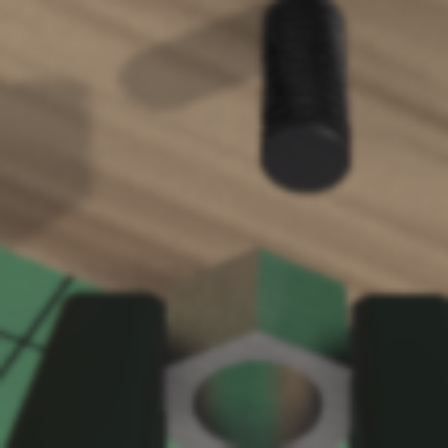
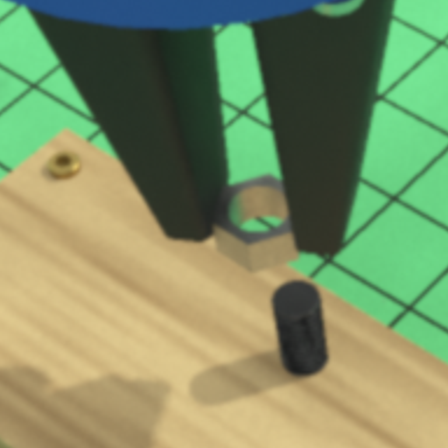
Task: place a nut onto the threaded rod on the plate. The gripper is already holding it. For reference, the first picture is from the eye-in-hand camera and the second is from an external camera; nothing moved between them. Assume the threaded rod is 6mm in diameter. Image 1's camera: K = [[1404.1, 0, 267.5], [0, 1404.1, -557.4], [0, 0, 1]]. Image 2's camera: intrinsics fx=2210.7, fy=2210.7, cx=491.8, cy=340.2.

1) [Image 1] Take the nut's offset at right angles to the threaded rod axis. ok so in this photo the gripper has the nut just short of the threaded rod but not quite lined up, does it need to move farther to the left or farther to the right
farther to the right

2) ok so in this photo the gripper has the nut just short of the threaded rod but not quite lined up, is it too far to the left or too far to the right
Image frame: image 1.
too far to the left
